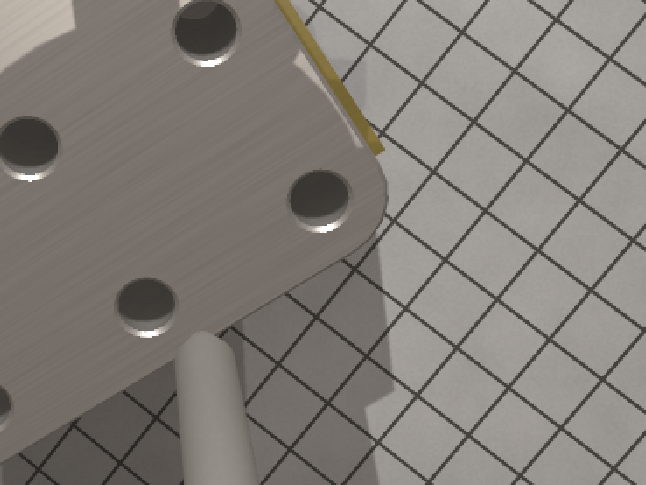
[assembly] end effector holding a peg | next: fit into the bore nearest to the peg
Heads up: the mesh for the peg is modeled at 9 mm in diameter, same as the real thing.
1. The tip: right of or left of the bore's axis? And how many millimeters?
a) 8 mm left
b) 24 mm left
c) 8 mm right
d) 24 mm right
c
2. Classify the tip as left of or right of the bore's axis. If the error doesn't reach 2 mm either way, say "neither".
right
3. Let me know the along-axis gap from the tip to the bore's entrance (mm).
19
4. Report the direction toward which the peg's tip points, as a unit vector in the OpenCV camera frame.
[-0.01, -0.27, 0.96]
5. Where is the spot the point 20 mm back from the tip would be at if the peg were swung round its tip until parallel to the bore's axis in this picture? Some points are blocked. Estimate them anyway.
(212, 422)
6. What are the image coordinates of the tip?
(202, 344)
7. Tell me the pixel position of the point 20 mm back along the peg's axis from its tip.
(212, 422)
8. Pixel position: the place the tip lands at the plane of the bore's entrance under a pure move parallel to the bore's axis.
(194, 286)
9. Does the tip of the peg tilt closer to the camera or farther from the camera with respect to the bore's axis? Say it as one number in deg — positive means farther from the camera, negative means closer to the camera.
0
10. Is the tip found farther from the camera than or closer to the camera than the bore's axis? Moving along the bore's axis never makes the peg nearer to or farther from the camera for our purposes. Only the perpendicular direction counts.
closer
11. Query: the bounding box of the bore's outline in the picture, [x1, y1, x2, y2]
[117, 281, 175, 333]
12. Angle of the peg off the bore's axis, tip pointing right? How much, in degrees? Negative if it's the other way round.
0
